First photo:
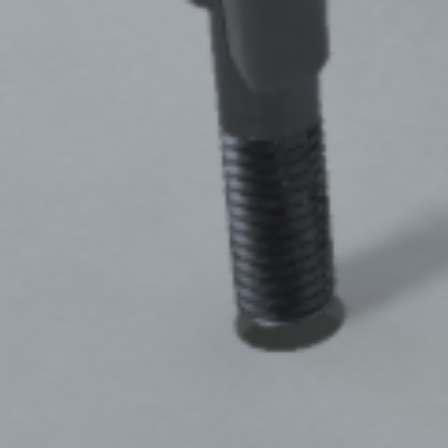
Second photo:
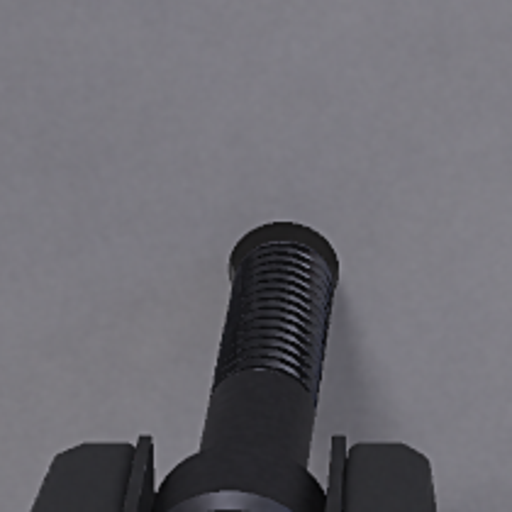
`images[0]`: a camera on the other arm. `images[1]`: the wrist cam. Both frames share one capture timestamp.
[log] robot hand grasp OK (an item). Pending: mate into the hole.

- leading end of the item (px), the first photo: (286, 300)
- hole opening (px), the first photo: (290, 318)
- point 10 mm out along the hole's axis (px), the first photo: (272, 176)
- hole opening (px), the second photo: (283, 270)
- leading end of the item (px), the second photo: (284, 280)
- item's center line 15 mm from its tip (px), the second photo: (258, 432)
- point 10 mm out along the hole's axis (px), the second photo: (273, 364)
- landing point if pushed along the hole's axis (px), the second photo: (286, 269)
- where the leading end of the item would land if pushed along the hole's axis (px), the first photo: (288, 317)
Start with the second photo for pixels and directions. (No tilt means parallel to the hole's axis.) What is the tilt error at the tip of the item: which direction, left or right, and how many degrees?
Right, 2°
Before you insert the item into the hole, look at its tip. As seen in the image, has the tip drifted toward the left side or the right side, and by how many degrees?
The right side, 2 degrees
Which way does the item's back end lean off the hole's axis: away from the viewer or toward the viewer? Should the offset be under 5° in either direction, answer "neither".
neither
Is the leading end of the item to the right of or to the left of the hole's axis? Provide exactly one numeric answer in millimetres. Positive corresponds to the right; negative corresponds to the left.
0.1
